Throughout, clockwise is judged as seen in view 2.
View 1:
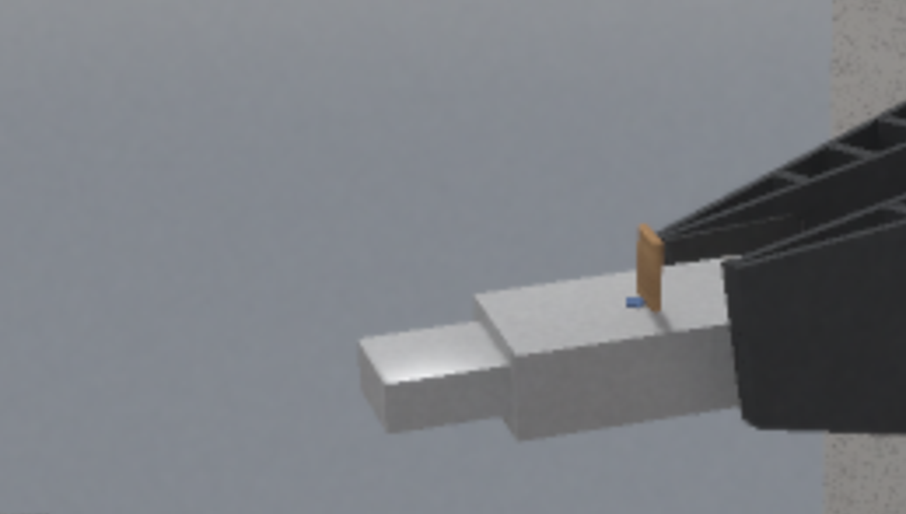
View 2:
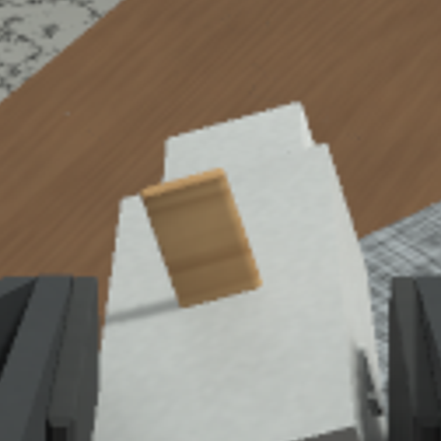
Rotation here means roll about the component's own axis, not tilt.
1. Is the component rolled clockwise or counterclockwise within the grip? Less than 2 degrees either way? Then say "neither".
counterclockwise
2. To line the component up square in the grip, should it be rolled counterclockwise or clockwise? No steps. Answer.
clockwise
